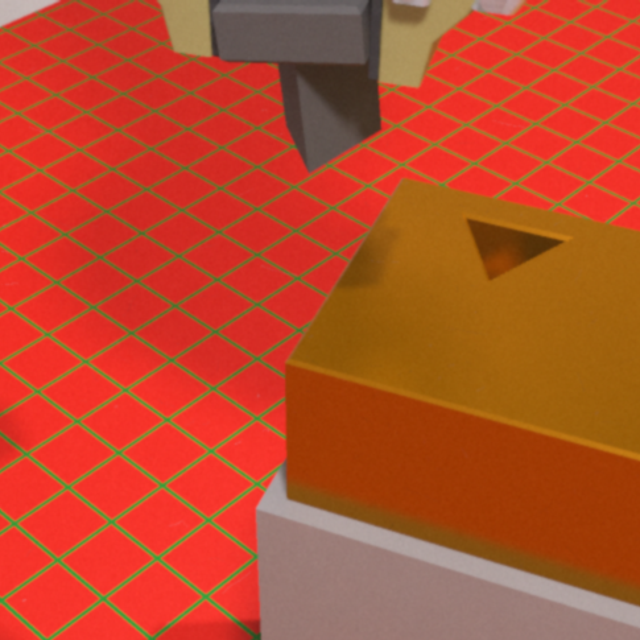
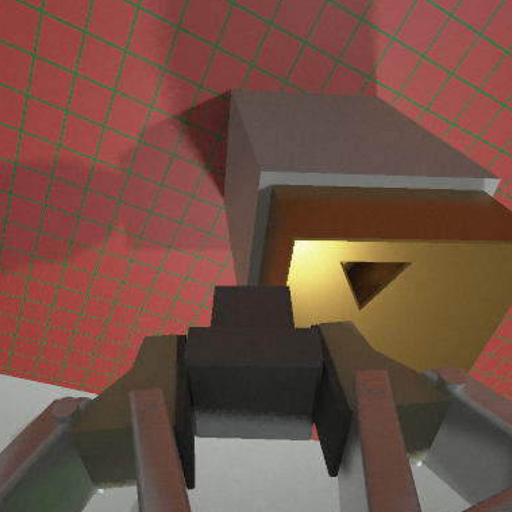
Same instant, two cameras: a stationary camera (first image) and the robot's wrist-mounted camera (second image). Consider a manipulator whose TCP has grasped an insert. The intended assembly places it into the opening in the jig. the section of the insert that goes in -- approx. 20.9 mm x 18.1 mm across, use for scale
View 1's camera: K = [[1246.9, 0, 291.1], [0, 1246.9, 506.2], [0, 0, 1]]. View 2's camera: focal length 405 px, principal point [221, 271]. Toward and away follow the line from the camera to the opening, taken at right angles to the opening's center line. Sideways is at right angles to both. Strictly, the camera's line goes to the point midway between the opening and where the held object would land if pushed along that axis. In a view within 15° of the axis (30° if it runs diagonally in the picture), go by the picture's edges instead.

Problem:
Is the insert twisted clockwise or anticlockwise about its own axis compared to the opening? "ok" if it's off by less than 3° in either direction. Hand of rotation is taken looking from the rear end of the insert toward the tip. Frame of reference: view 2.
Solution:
anticlockwise
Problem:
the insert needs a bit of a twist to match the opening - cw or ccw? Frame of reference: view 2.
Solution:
cw
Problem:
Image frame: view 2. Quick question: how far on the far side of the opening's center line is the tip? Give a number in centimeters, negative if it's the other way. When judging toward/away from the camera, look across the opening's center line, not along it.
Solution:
-1.97
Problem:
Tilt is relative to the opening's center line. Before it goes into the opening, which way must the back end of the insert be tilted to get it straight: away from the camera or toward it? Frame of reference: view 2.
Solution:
The back end must be tilted 3° away from the camera.
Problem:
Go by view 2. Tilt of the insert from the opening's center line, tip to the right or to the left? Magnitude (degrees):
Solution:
6° right
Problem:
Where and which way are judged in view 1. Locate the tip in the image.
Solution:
[325, 142]
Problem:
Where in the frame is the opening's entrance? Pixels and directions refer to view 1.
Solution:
[507, 242]
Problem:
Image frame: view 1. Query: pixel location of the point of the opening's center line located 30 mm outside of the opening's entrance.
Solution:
[527, 109]
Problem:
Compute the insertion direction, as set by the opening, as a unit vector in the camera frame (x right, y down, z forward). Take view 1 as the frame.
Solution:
[0.01, 0.67, 0.74]
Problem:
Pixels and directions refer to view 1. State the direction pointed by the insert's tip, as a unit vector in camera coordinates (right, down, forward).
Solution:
[0.12, 0.69, 0.71]
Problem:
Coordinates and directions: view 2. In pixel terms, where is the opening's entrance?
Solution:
[370, 279]
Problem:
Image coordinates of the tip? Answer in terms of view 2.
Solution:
[251, 302]
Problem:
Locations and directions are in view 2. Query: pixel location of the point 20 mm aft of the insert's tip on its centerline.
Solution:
[252, 354]
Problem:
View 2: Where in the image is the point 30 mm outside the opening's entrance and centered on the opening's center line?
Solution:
[410, 348]
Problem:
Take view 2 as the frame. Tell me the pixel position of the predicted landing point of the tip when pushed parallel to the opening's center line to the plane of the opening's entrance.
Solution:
[246, 275]
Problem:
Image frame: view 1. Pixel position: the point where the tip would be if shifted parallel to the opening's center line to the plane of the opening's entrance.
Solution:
[324, 196]
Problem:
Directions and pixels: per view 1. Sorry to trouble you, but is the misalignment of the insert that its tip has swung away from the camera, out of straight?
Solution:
No
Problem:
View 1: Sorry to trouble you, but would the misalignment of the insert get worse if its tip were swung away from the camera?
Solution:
No
